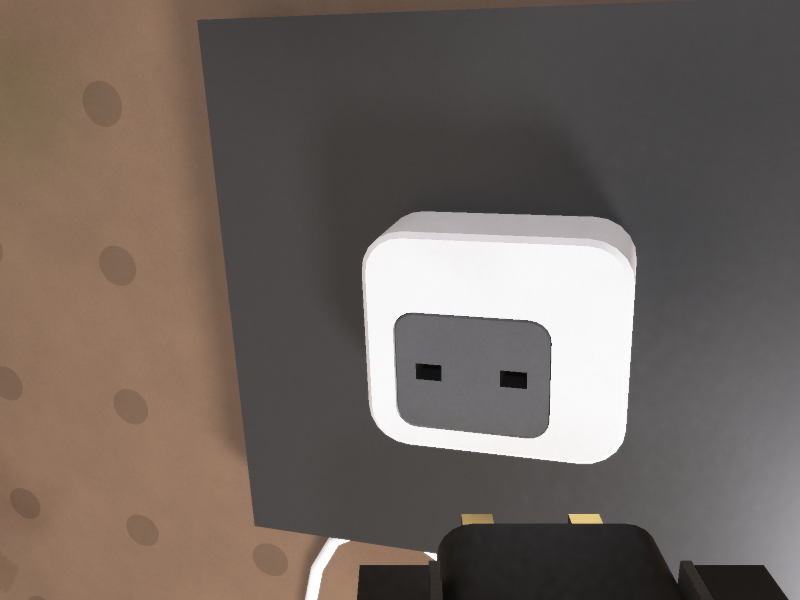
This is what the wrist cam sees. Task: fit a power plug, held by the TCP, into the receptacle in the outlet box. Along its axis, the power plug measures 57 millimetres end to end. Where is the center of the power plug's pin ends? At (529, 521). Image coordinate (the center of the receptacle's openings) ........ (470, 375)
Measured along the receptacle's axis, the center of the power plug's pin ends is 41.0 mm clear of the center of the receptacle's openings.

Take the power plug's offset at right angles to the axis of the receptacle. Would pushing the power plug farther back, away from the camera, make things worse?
Yes
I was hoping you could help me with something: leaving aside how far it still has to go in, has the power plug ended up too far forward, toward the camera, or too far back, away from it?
back
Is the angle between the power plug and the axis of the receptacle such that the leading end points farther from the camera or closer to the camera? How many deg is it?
farther, 8°
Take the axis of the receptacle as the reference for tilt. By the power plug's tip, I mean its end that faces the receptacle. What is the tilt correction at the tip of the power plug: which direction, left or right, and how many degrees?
Right, 15°
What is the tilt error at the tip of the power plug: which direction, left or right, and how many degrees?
Left, 15°
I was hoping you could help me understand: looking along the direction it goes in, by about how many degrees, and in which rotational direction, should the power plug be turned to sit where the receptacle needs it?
2° counterclockwise
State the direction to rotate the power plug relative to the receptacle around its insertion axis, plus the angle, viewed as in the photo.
counterclockwise, 2°
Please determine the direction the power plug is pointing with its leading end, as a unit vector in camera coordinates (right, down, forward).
[0.00, -0.29, 0.96]
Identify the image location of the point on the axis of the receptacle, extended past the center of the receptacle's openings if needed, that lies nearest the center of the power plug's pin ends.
(430, 457)
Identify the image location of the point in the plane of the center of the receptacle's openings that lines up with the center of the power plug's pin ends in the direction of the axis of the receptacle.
(551, 427)
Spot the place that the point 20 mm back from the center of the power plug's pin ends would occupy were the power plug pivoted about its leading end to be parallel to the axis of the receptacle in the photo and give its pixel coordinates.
(514, 583)
